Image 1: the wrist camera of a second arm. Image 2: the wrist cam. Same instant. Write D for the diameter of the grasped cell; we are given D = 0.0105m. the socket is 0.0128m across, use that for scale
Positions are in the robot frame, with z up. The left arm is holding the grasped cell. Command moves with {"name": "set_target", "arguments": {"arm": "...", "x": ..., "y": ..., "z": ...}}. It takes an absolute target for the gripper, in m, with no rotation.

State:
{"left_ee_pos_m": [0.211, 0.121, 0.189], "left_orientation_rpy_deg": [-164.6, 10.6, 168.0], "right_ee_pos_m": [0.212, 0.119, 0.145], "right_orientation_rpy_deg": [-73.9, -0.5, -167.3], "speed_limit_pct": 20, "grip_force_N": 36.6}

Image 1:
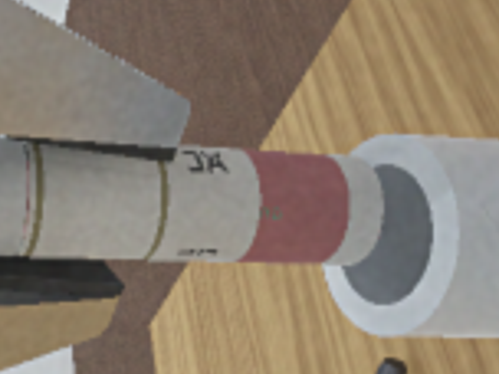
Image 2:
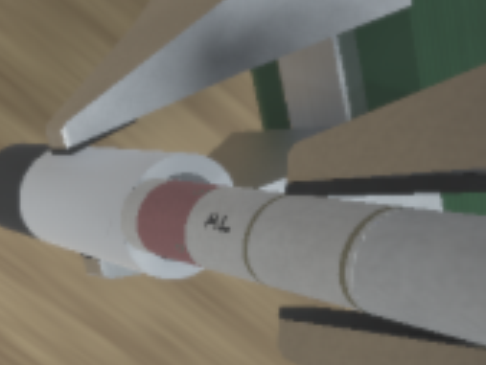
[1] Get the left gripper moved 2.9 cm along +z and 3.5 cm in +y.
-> {"name": "set_target", "arguments": {"arm": "left", "x": 0.211, "y": 0.156, "z": 0.218}}
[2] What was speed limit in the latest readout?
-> 20%
